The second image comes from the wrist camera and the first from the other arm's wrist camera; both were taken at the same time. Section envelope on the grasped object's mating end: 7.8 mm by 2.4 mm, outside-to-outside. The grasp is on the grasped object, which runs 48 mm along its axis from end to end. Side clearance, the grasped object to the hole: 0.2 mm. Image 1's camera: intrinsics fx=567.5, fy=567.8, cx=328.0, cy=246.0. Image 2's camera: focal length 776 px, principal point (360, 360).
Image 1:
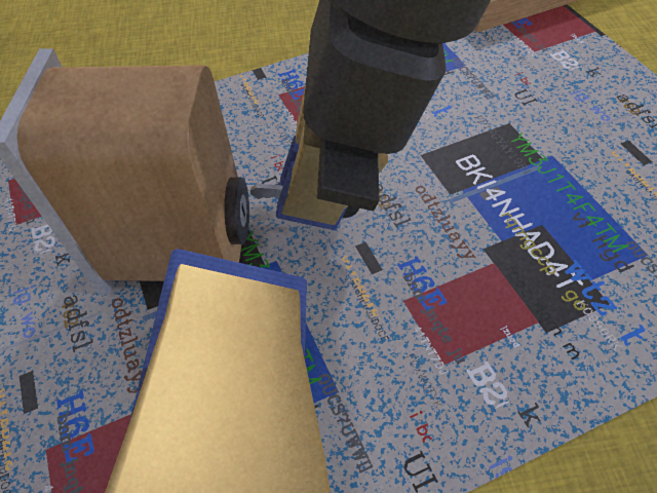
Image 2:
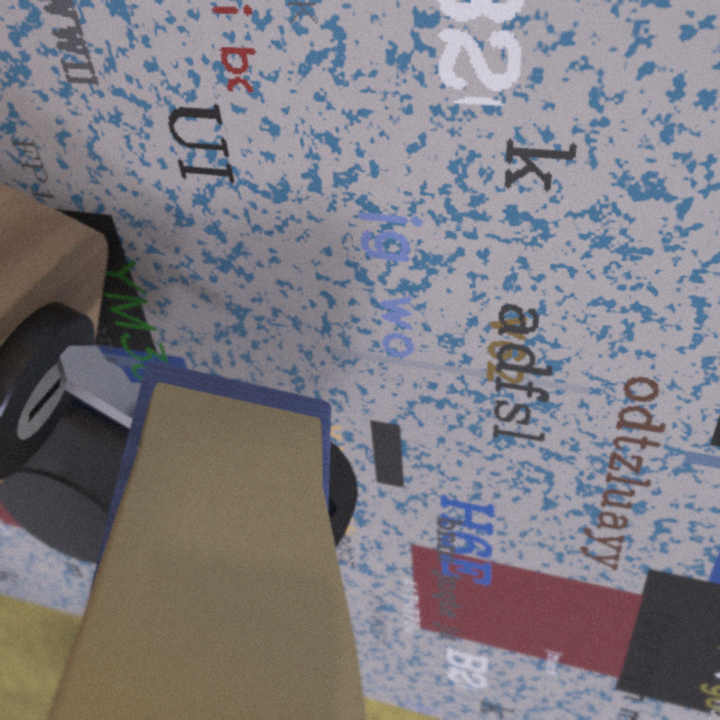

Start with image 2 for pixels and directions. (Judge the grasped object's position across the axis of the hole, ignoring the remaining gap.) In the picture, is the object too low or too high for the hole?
It's too high in the picture.
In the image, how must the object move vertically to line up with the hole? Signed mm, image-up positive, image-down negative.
-6.8 mm
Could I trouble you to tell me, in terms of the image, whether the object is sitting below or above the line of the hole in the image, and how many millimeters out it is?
Above, 6.8 mm
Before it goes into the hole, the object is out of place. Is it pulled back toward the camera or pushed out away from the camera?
Pulled back
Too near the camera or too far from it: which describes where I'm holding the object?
Too near the camera.
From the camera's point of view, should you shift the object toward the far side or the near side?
The far side
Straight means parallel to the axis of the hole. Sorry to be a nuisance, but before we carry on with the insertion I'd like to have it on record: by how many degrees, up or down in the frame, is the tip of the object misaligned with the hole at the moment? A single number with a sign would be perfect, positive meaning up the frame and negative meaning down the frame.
+4°
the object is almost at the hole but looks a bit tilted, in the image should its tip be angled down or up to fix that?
its tip should be angled down.
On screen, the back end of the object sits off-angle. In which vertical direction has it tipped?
Down
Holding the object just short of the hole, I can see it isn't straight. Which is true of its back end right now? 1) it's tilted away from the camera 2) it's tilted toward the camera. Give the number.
1
